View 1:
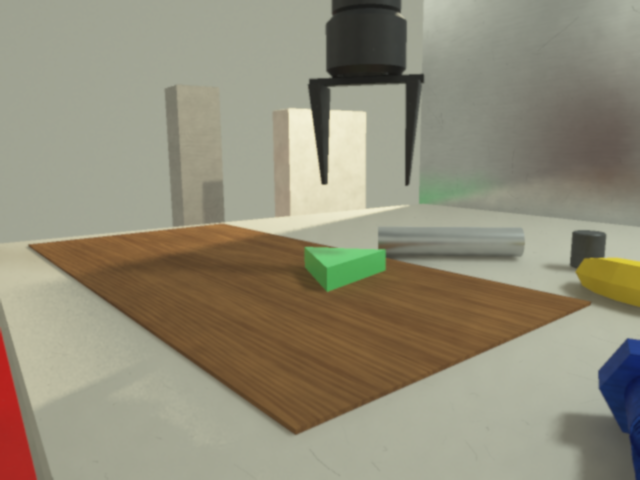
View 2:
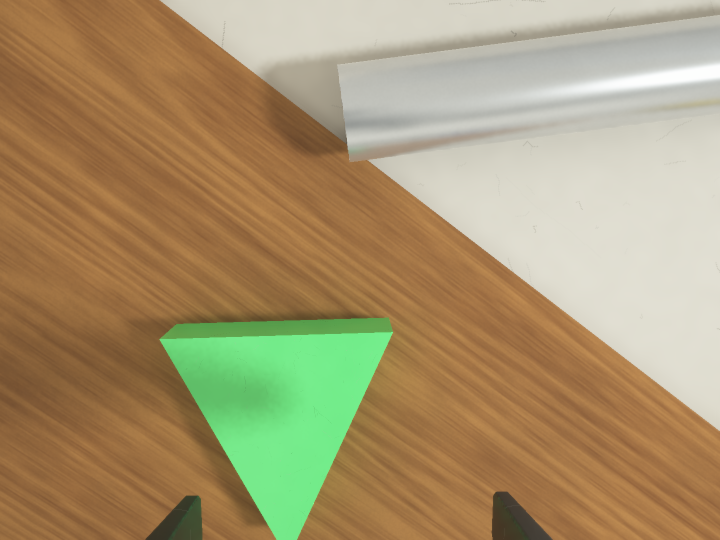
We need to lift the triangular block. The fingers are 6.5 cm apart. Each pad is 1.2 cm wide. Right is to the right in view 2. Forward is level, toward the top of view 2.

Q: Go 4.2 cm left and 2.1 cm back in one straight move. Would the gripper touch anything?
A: No
